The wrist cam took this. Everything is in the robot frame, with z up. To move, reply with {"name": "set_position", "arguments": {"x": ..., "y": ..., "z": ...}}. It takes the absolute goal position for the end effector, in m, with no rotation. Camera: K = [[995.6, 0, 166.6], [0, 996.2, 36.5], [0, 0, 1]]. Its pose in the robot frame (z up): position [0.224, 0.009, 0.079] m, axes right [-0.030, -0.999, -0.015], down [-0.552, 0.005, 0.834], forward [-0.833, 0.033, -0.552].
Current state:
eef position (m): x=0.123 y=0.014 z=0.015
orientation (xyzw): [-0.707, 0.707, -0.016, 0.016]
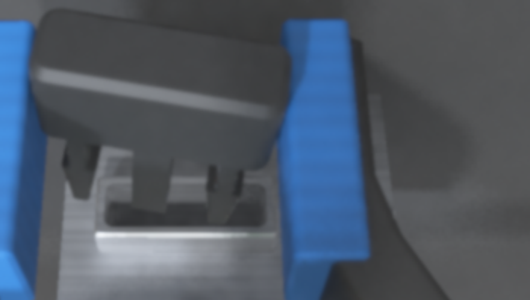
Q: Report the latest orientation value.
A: [-0.707, 0.707, -0.016, 0.016]
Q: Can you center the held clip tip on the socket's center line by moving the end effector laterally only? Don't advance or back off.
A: {"name": "set_position", "arguments": {"x": 0.123, "y": 0.010, "z": 0.011}}
